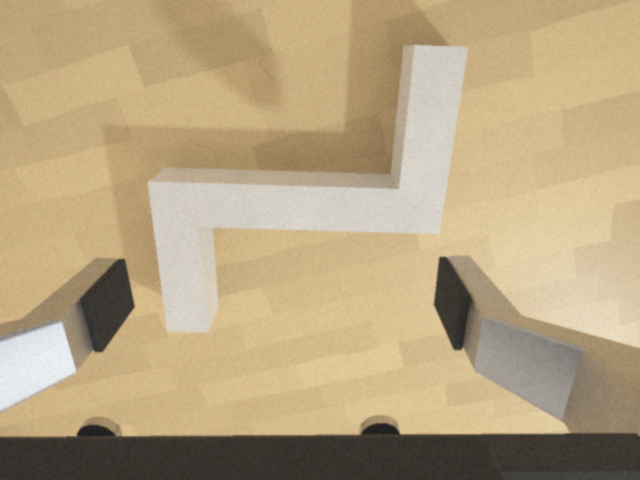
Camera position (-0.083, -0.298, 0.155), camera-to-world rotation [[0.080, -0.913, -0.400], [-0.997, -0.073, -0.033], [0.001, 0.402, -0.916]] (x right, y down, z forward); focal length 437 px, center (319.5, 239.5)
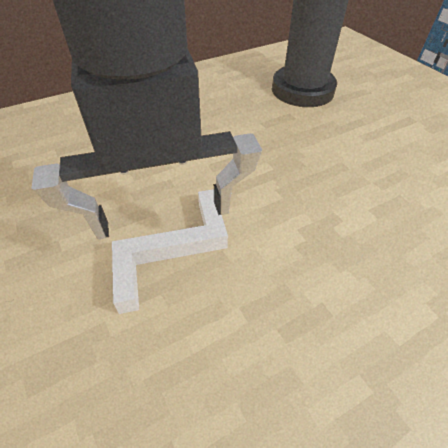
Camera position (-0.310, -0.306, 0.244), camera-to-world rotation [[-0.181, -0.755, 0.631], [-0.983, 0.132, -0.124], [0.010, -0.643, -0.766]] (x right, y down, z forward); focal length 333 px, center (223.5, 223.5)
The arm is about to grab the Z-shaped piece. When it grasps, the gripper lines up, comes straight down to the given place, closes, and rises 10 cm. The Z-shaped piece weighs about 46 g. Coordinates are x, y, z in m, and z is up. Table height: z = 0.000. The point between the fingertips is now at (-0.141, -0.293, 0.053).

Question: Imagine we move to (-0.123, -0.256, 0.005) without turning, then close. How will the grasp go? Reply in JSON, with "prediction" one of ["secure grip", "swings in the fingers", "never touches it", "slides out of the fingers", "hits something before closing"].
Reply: {"prediction": "hits something before closing"}

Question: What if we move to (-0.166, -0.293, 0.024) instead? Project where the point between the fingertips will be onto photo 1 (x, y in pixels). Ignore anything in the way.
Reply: (286, 303)

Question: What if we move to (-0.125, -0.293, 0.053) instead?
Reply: (286, 225)

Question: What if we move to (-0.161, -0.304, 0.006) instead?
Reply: (318, 268)

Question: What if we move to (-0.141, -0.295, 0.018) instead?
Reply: (297, 231)

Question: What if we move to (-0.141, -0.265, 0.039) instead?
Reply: (190, 251)

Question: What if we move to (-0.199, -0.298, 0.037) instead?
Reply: (291, 405)

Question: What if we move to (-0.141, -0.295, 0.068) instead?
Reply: (284, 312)
